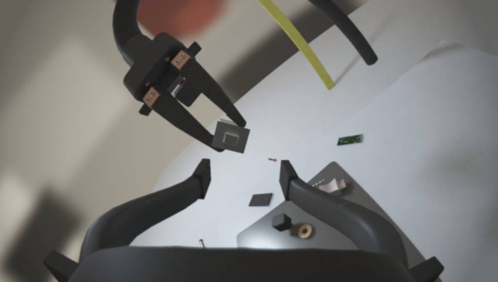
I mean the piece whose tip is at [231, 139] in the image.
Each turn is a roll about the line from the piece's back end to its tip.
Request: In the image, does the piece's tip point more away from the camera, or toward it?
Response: toward

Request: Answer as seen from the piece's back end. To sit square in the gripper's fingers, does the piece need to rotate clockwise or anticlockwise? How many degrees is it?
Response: anticlockwise, 26°
